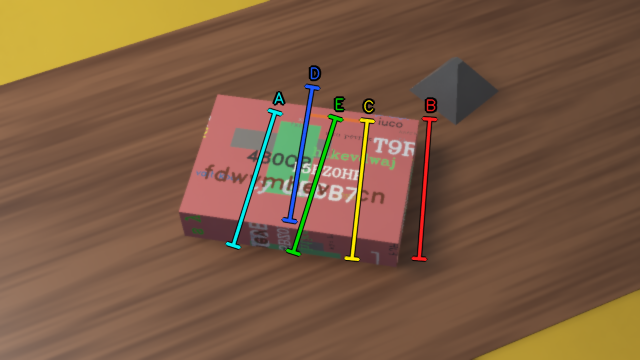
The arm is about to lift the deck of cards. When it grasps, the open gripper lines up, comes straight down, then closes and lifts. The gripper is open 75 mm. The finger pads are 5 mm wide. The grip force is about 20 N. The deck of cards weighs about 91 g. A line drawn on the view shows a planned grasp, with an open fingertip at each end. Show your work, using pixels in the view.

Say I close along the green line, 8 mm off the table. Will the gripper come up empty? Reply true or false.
Open fingertips: (293, 252) and (335, 118)
Way in: clear.
The fingers overlap it by 11 mm from their tips.
Width at the pads: 65 mm
Once gripped, the pads press on it head-on.
Weight: about 91 g
Center of mass: (303, 177), 6 mm horizontally from the middle of where it's gripped
The pads can hold that.
Answer: false
